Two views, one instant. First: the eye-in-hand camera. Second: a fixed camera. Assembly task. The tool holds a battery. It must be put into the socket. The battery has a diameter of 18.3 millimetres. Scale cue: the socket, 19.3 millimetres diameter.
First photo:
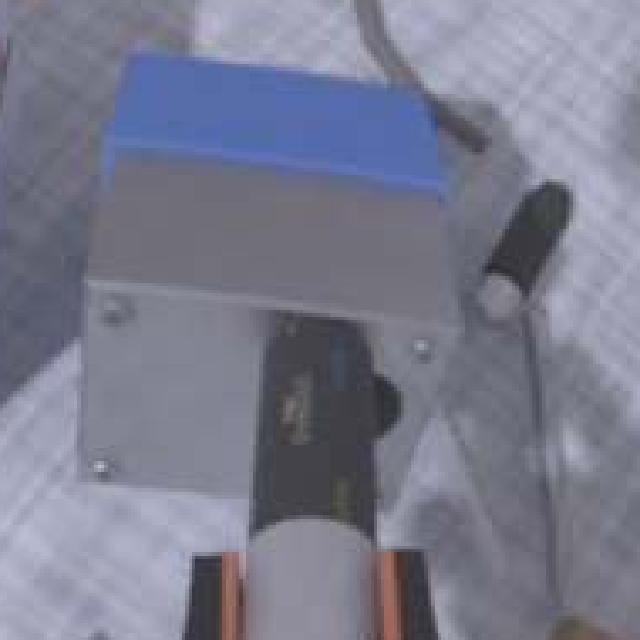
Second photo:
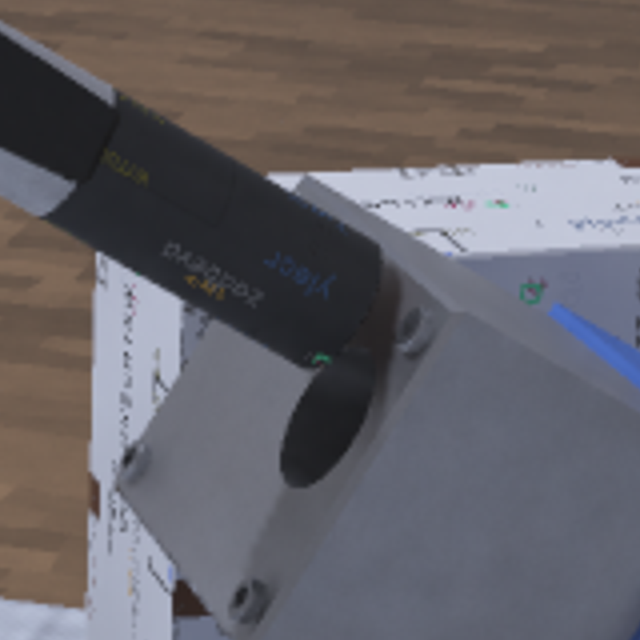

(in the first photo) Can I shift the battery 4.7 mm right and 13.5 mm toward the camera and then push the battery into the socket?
No. That move goes the wrong way. Tilt the battery's tail end 3 degrees right, pivoting on its tip. Move the battery 4.7 mm right and 13.5 mm away from the camera. Then slide it straight in.
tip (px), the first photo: (317, 363)
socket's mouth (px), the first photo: (348, 408)
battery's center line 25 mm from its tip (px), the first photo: (314, 476)
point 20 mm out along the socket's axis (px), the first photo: (354, 495)
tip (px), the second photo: (341, 306)
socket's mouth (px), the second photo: (327, 417)
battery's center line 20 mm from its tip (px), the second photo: (210, 230)
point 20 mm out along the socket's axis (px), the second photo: (196, 343)
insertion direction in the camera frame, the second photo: [0.81, 0.49, 0.31]
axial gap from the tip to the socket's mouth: 2.6 mm
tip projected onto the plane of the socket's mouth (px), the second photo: (358, 316)
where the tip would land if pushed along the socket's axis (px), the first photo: (317, 352)

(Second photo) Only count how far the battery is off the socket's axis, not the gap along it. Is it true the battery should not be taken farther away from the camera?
Yes

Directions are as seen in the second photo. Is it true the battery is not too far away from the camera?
No
